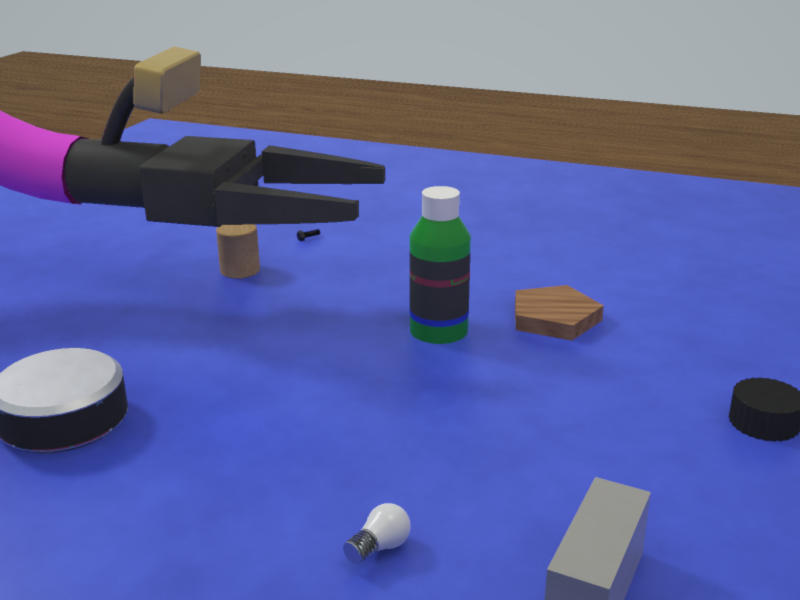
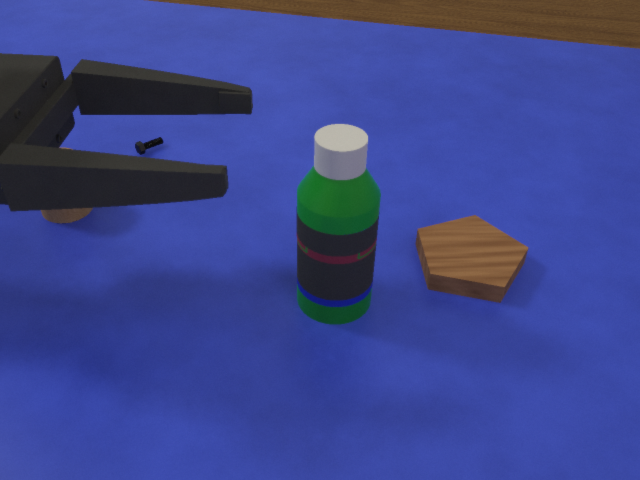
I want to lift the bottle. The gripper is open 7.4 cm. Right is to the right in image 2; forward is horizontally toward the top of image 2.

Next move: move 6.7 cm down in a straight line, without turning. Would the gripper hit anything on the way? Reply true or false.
false
